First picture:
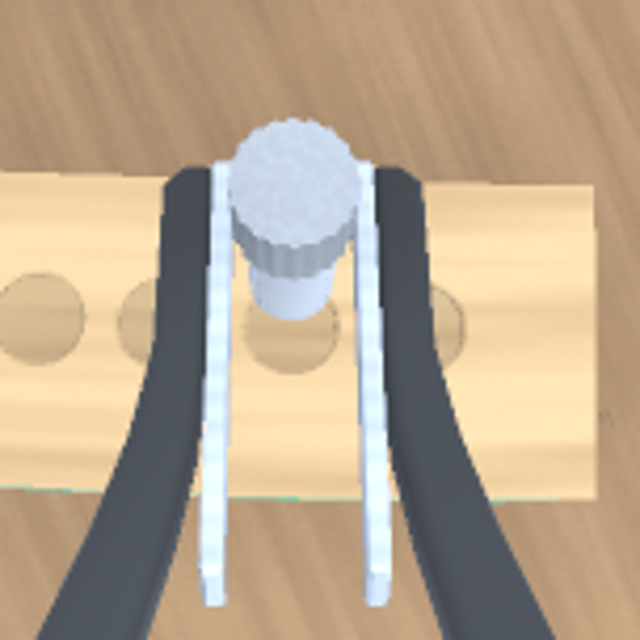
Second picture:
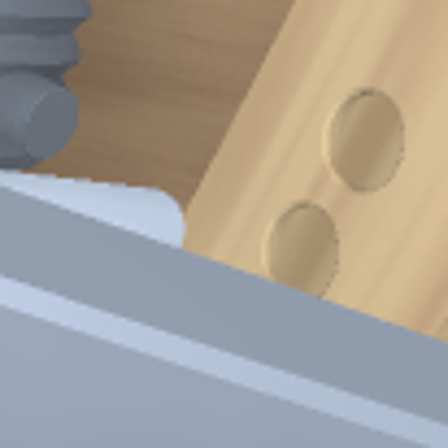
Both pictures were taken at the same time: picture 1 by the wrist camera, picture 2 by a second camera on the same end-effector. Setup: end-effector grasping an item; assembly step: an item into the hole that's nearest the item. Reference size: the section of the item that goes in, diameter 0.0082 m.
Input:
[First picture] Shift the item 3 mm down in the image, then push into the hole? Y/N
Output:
No. Tilt the item's back end 6 degrees down in the image, pivoting on its tip. Then make that move, and push it straight in.
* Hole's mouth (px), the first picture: (290, 326)
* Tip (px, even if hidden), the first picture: (291, 282)
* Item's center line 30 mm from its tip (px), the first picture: (293, 206)
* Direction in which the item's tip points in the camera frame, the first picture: [0.00, 0.38, 0.92]
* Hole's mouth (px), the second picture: (299, 252)
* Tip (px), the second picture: (159, 232)
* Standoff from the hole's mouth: 18 mm
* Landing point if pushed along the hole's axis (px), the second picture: (282, 236)
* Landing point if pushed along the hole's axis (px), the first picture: (290, 299)
